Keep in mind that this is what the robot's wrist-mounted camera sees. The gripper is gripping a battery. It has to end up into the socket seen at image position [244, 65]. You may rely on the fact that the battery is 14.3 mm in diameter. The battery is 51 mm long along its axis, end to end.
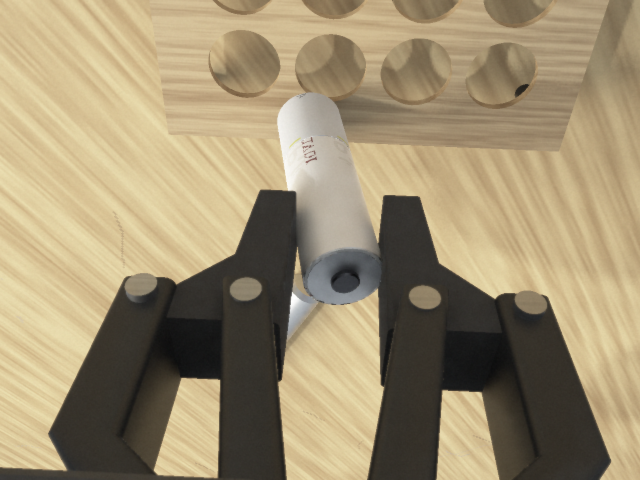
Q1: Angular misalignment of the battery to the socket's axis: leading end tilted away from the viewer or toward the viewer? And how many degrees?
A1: Toward, 1 deg
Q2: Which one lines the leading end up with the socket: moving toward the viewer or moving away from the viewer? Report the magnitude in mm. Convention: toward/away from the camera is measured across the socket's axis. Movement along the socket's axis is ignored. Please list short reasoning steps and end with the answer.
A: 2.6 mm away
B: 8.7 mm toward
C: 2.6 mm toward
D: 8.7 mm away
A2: Leading end at (308, 119), socket at (244, 65)
Gap along the axis ≈ 3.0 mm
Pushed straight in, it lands at (309, 113)
Its miss has a component of 35.5 px away from the viewer
Scale that way ≈ 4.06 px/mm
Offset = 35.5 / 4.06 = 8.7 mm
Answer: B
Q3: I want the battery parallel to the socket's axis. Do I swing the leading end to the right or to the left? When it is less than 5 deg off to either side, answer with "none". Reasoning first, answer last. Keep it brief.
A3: Leading end at (308, 119)
50 mm back along its center line: (344, 278)
If it were straight, that would be at (297, 270)
The difference has a component of 48.4 px to the right
At about 5.88 px/mm, that's 48.4 / 5.88 = 8.2 mm
Its rear end leans asin(8.2 / 50) = 9° that way, so its leading end points to the left
Answer: Right
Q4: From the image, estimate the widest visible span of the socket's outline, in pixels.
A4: 73 px
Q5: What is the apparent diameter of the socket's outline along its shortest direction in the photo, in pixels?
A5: 65 px
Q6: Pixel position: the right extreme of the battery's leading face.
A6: (338, 122)
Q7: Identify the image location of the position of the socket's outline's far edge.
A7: (240, 97)
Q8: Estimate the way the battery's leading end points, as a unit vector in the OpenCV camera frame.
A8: [-0.15, -0.69, 0.71]
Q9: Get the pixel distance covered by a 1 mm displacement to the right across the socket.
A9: 4.6
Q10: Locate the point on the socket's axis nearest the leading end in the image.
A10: (242, 71)
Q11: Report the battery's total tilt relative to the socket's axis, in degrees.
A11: 10 deg
